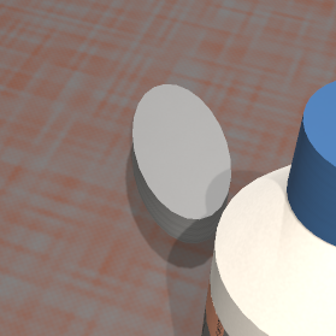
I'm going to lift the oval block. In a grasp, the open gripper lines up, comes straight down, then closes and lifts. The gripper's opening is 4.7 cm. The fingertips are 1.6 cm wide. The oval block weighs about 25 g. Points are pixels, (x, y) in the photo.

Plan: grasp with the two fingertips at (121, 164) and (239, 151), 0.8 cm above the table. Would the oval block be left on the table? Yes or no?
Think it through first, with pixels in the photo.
Way in: clear.
The fingers overlap it by 0.6 cm from their tips.
Width at the pads: 3.5 cm
Once gripped, the pads press on it head-on.
Weight: about 25 g
Center of mass: (179, 158), 0.0 cm horizontally from the middle of where it's gripped
The pads can hold that.
Answer: No
